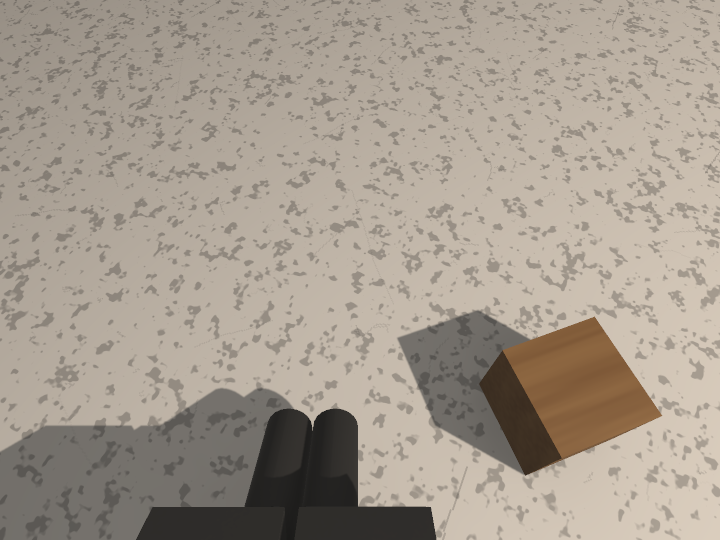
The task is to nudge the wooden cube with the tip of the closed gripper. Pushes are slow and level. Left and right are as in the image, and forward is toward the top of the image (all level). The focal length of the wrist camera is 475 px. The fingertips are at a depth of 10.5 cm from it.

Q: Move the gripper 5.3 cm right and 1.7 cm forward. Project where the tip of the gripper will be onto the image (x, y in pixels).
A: [535, 361]

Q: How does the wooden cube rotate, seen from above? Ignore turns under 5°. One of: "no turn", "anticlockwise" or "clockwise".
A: clockwise

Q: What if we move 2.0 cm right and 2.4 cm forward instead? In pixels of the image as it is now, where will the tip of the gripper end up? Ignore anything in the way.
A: [400, 332]

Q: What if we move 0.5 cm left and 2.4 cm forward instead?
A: [297, 331]

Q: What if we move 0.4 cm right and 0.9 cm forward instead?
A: [333, 391]
